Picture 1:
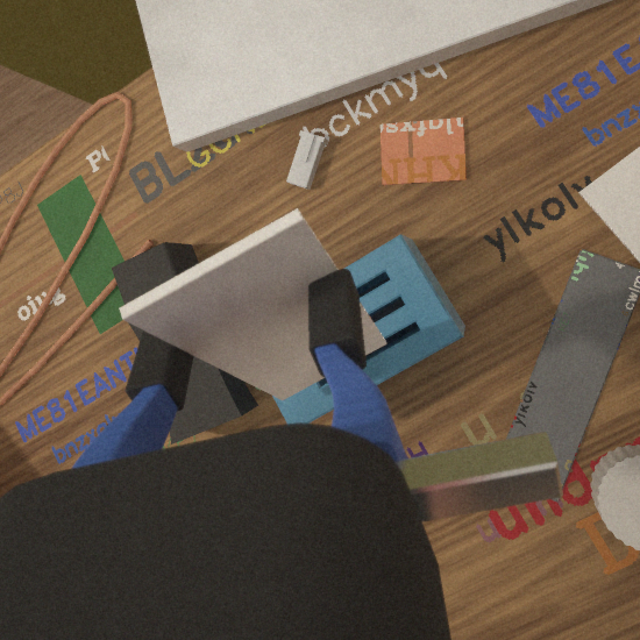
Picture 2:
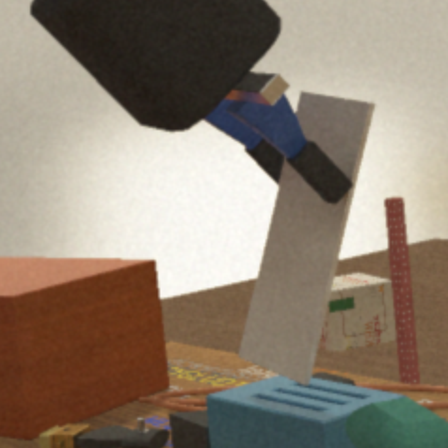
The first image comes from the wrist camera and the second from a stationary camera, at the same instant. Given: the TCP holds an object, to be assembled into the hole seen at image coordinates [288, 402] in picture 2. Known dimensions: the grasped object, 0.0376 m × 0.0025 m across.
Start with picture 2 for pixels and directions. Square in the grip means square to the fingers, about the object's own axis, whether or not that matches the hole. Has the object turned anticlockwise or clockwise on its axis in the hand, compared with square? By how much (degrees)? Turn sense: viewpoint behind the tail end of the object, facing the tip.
Anticlockwise, 16 degrees
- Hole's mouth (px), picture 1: [367, 355]

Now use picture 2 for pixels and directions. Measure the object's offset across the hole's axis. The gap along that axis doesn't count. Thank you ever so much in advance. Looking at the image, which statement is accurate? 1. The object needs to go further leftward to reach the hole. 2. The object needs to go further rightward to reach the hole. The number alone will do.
2

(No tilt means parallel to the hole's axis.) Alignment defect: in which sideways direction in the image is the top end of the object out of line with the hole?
Right

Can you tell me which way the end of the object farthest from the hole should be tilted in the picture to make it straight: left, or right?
Left
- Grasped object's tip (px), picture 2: [272, 370]
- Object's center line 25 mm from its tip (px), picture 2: [288, 301]
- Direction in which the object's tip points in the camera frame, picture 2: [-0.23, 0.97, 0.03]
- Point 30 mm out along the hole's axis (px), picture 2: [280, 316]
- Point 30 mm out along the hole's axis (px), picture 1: [350, 368]

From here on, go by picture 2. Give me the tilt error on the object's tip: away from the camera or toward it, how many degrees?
Toward the camera, 4°

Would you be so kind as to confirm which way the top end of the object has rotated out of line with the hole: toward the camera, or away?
Away

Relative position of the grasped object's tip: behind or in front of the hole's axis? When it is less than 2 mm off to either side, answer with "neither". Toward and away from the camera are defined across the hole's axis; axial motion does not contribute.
Behind
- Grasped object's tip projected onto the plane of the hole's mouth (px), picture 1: [339, 364]
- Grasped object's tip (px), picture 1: [333, 368]
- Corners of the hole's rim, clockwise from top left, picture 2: [251, 396], [258, 394], [328, 408], [321, 411]
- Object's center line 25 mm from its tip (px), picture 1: [312, 351]
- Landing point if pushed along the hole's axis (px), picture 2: [275, 397]
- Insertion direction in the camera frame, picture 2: [0.10, 0.99, 0.10]
